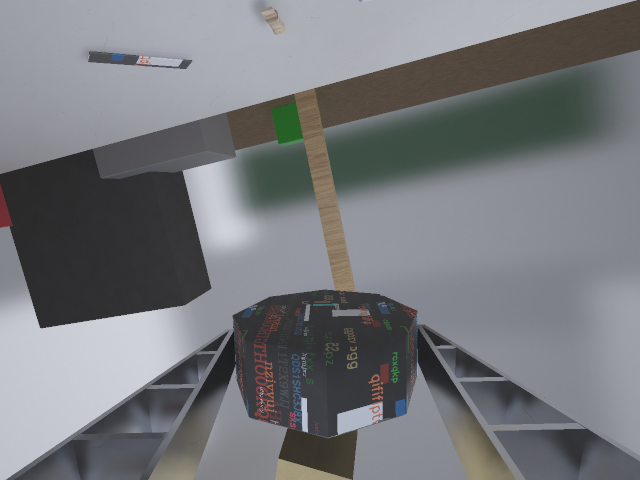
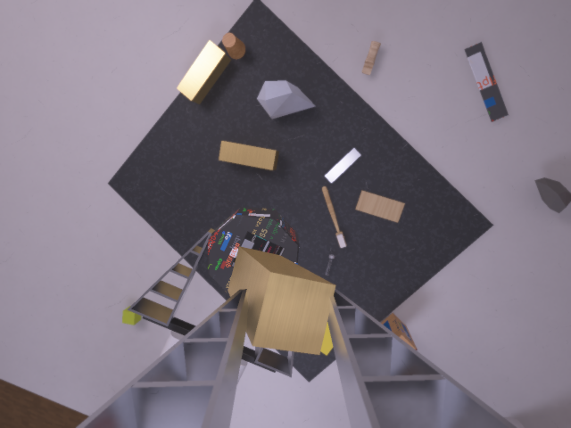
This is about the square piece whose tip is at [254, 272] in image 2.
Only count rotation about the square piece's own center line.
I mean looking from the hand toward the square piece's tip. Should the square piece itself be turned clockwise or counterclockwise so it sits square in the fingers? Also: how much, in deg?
15.9° counterclockwise

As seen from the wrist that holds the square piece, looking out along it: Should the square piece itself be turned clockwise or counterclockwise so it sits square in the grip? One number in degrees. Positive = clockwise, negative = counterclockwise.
-15.9
